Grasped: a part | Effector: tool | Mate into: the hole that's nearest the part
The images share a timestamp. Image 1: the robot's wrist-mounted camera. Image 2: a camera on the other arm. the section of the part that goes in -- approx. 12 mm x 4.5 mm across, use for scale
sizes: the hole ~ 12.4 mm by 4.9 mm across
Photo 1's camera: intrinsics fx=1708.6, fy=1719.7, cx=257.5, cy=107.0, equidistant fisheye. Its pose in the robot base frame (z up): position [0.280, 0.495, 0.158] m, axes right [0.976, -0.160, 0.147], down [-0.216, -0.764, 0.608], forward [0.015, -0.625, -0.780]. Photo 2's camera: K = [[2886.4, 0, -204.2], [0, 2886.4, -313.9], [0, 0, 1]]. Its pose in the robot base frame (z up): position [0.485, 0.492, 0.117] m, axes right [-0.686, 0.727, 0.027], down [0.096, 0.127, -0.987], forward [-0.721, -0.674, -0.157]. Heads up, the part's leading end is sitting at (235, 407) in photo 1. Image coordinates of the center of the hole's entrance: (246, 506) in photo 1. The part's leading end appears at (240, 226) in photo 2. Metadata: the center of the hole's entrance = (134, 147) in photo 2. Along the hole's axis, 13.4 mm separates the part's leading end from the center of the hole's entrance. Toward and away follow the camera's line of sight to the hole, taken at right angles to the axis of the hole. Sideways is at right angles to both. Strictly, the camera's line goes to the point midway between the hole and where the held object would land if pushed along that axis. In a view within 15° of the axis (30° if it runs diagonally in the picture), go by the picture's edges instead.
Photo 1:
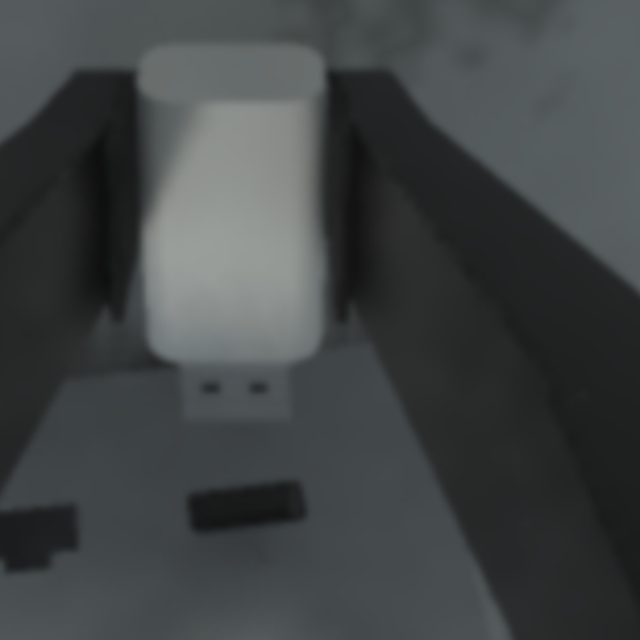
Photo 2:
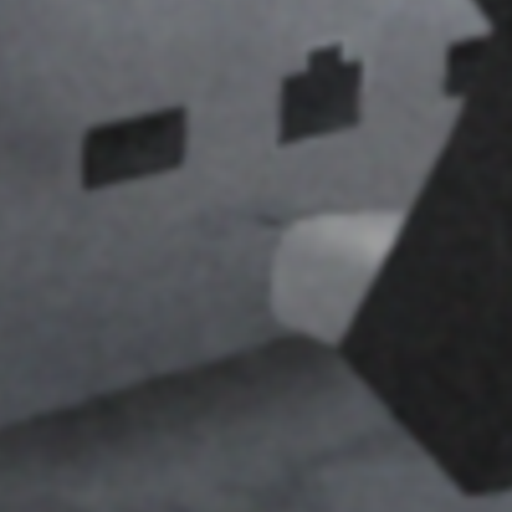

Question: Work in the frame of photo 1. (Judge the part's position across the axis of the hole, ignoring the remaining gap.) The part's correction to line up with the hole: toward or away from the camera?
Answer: Toward
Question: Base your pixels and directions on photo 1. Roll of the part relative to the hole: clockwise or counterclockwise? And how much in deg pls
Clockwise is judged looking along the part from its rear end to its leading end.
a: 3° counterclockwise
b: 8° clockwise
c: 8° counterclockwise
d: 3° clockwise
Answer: b
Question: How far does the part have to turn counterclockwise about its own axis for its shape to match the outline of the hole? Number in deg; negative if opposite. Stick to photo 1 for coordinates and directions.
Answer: 8
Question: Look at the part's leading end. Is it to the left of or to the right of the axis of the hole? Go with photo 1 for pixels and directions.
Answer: Left
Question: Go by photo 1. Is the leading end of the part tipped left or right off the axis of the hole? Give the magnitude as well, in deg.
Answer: Left, 1°
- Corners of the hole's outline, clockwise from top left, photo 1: (191, 497), (295, 484), (301, 516), (196, 529)
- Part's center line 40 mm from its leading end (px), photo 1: (232, 130)
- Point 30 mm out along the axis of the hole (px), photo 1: (240, 327)
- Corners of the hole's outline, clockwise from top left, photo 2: (88, 133), (182, 111), (179, 160), (86, 184)
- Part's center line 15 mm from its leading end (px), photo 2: (365, 275)
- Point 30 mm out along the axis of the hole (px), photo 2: (382, 239)
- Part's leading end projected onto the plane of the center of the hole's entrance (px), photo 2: (135, 186)
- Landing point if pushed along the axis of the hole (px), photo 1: (238, 482)
